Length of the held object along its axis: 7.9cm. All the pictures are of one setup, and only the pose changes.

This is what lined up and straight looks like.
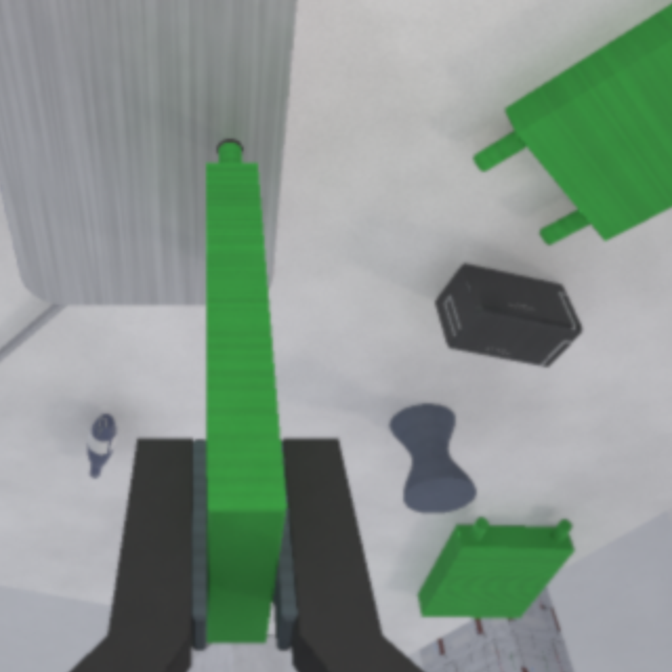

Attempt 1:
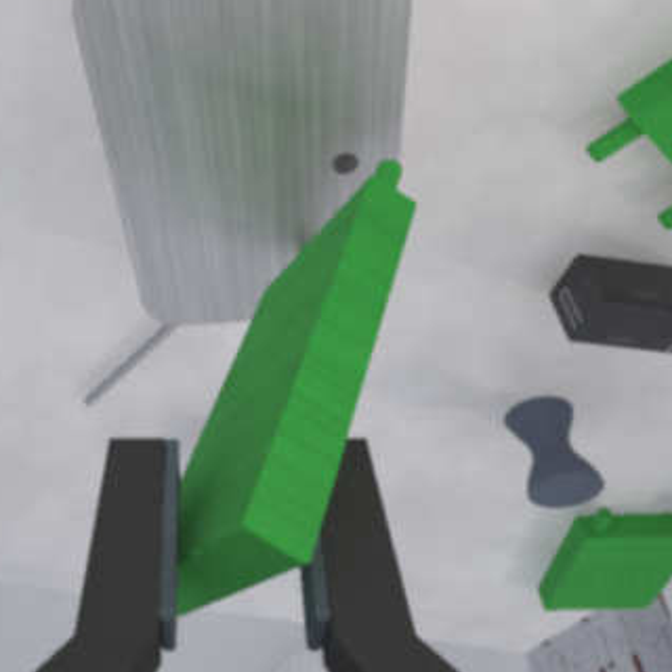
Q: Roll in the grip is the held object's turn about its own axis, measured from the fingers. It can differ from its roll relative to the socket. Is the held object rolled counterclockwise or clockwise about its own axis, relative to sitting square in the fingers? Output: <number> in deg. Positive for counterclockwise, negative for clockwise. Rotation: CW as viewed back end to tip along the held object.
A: -24
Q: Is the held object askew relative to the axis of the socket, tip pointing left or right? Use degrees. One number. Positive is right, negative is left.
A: 22

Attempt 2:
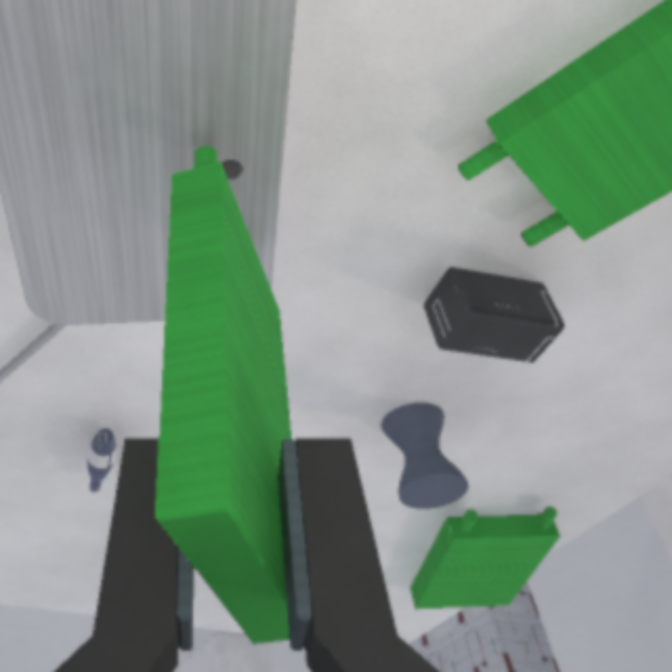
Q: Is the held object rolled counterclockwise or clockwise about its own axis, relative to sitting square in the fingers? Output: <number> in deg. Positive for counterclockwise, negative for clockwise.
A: 18
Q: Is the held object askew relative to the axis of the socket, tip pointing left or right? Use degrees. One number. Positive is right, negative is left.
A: 3

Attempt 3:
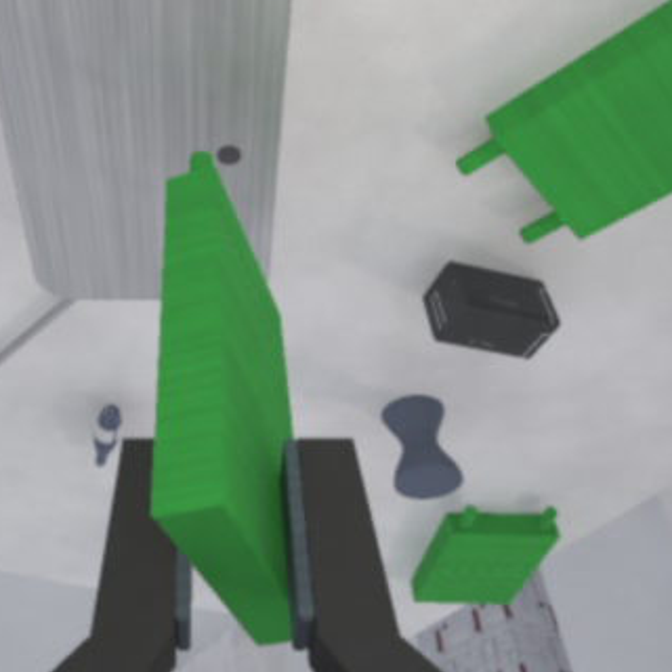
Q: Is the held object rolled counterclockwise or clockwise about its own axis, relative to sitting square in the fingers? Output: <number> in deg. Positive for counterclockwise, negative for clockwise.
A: 20
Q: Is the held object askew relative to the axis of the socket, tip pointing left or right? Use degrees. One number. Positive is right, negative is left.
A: 0
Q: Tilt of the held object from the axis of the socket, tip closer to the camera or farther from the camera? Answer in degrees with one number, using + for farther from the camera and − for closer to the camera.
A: 1

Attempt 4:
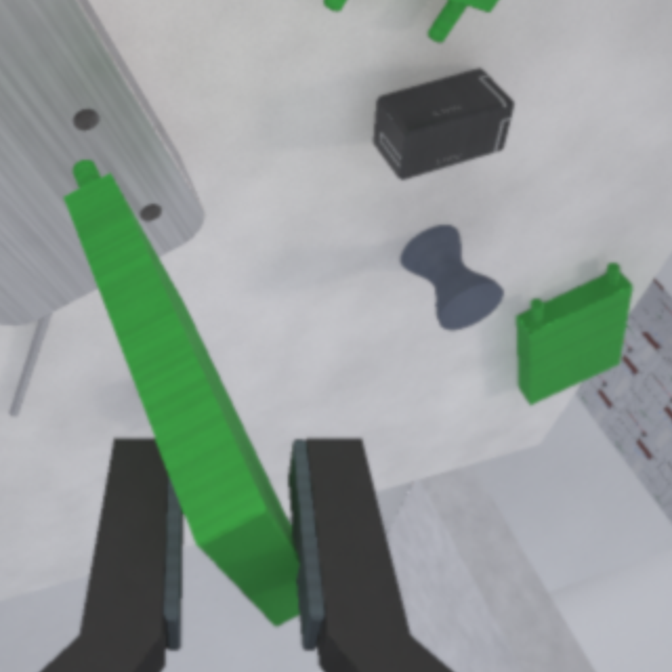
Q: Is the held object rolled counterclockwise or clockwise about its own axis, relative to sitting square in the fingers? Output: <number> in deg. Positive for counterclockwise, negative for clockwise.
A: 18
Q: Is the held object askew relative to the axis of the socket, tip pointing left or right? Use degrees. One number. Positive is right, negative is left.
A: -4
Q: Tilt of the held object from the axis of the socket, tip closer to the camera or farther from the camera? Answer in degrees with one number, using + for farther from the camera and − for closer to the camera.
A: 1

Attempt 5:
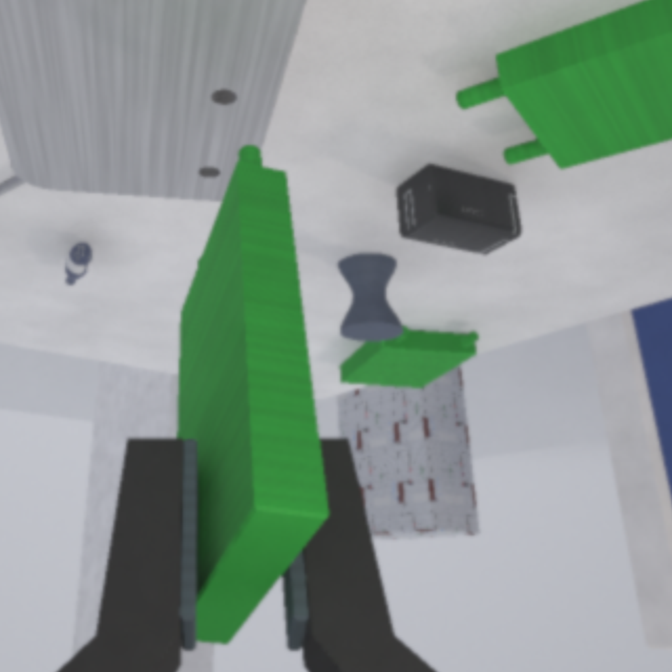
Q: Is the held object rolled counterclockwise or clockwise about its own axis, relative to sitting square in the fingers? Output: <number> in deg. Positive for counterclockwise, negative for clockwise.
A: -15
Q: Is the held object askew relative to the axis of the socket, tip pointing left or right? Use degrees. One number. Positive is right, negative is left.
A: -2
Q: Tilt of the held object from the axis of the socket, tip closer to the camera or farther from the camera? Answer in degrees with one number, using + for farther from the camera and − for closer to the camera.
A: 22

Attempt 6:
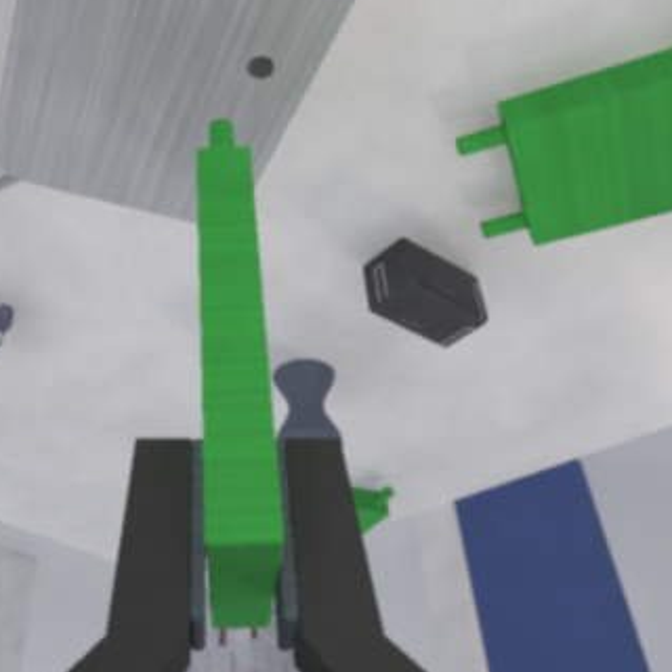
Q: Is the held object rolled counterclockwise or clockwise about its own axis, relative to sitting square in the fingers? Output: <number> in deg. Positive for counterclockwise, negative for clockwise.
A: 1
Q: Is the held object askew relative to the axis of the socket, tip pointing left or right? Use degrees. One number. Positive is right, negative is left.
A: -3
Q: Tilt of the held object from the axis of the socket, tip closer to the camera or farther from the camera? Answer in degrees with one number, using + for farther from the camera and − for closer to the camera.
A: -4

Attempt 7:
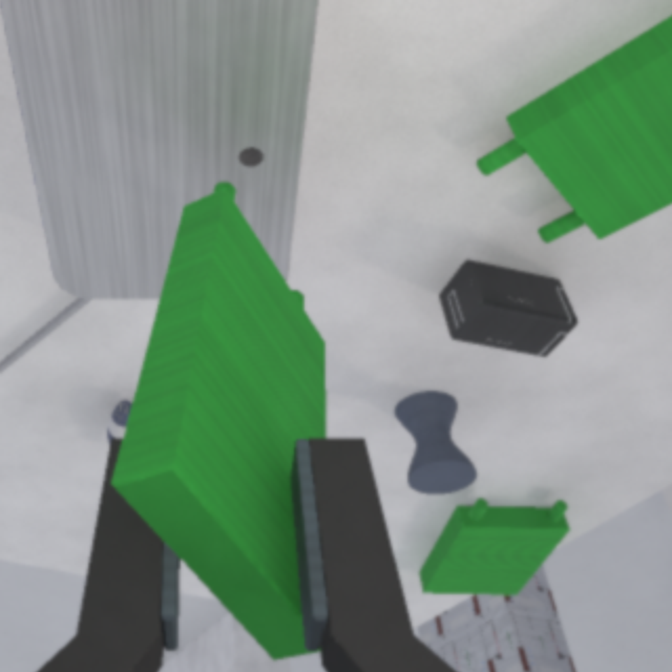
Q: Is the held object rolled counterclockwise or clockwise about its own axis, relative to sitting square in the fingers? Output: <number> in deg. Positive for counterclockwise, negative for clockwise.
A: 31
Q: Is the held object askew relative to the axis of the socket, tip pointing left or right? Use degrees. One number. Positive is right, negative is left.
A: 6
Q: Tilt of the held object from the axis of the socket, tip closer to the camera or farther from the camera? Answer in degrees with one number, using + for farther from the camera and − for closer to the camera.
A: 11
